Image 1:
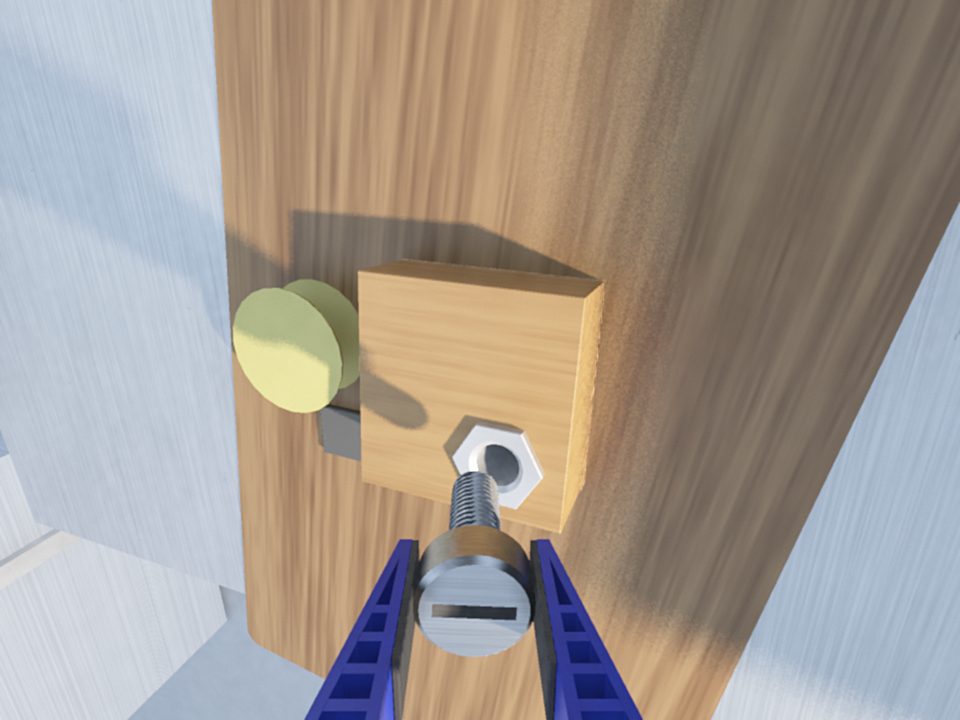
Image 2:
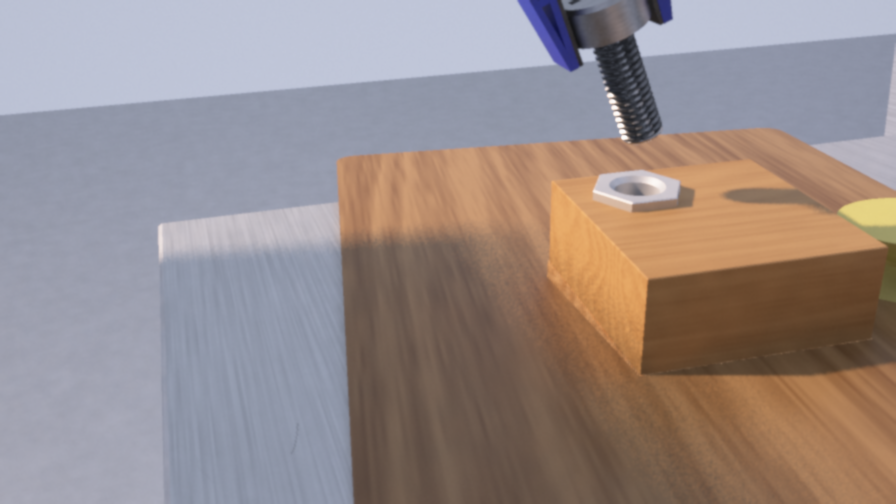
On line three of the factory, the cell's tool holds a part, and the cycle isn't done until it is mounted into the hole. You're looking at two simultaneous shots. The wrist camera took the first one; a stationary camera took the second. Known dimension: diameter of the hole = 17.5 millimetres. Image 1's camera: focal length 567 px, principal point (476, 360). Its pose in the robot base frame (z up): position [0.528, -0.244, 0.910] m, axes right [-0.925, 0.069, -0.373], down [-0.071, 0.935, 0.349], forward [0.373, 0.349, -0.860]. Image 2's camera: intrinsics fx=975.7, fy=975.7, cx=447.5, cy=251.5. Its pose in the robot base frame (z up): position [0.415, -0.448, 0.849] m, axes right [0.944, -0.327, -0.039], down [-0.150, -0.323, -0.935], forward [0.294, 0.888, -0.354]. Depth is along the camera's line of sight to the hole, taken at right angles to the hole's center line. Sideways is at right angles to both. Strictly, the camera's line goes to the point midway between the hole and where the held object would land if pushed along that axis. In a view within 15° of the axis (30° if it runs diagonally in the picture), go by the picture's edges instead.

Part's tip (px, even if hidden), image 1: (474, 489)
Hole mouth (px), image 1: (495, 467)
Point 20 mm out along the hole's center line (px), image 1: (475, 493)
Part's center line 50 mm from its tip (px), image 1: (474, 590)
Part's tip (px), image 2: (643, 133)
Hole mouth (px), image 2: (637, 185)
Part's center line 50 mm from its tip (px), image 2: (603, 11)
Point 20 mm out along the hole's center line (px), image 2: (640, 135)
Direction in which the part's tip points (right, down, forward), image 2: [0.37, 0.79, 0.49]
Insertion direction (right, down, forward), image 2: [0.02, 0.90, 0.43]
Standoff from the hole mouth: 21.4 mm
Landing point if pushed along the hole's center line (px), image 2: (639, 187)
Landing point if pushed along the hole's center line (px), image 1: (496, 462)
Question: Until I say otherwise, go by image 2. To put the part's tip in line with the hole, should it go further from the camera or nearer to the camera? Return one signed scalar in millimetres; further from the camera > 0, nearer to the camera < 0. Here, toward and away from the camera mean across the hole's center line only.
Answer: 1.8
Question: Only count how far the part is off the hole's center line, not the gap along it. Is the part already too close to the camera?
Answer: Yes
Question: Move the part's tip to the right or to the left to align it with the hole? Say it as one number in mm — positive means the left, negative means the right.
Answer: 0.8
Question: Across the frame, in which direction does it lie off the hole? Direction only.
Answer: right
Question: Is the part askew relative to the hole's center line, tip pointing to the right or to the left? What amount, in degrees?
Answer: Right, 19°
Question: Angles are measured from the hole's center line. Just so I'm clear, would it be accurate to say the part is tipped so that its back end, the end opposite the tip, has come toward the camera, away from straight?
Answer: Yes
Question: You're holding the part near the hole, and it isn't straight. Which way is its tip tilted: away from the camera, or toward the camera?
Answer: away
